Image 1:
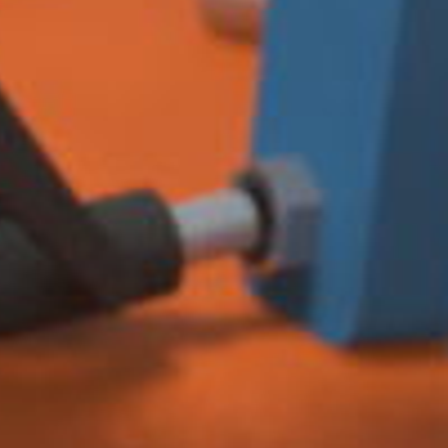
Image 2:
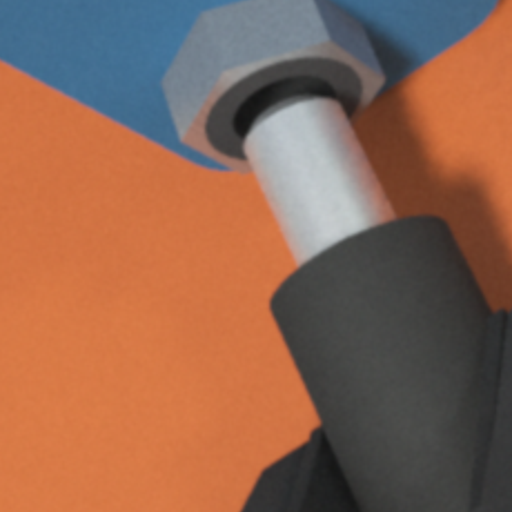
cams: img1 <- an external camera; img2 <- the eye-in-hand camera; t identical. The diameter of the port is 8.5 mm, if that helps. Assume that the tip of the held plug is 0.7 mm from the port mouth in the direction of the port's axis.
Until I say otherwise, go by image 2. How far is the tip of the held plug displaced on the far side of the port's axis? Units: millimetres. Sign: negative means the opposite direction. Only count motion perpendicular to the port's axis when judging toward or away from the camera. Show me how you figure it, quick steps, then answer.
Image 2: leading end at (286, 116), port at (284, 110)
Image 1: leading end at (249, 218), port at (253, 218)
Let g be the gap along the axis, d the offset away from image 2's camera, and s the offset to the right in image 2
s ≈ 0.0 mm
In image 2 it looks 0.5 mm out along the axis: 0.83 g + 0.56 d = 0.5
In image 1 it looks -0.1 mm across the axis (down is positive): 0.73 d + 0.68 s = -0.1
Solving: g = 0.7 mm, d = -0.1 mm
Answer: -0.1

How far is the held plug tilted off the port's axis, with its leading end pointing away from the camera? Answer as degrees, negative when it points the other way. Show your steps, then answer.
Leading end at (286, 116)
30 mm back along its center line: (451, 458)
If it were straight, that would be at (416, 452)
The difference has a component of 25.3 px farther from the camera
At about 5.28 px/mm, that's 25.3 / 5.28 = 4.8 mm
Its rear end leans asin(4.8 / 30) = 9° that way, so its leading end points closer to the camera
Answer: -9

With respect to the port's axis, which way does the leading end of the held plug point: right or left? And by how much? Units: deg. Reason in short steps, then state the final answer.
Leading end at (286, 116)
30 mm back along its center line: (451, 458)
If it were straight, that would be at (416, 452)
The difference has a component of 31.0 px right
At about 14.3 px/mm, that's 31.0 / 14.3 = 2.2 mm
Its rear end leans asin(2.2 / 30) = 4° that way, so its leading end points left
Answer: left, 4°
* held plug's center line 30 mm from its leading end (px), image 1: (47, 269)
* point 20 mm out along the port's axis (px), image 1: (121, 226)
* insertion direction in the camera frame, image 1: [0.79, -0.09, 0.61]
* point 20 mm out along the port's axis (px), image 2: (367, 323)
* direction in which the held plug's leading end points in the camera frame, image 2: [-0.45, -0.81, 0.37]
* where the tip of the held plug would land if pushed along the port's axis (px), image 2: (284, 109)
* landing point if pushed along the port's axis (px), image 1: (253, 218)

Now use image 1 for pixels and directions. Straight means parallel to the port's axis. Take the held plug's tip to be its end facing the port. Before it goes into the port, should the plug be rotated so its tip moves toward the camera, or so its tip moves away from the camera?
It should be rotated so its tip moves away from the camera.

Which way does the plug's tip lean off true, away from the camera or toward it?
Toward

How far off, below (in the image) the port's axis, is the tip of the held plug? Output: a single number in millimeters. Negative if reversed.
-0.1
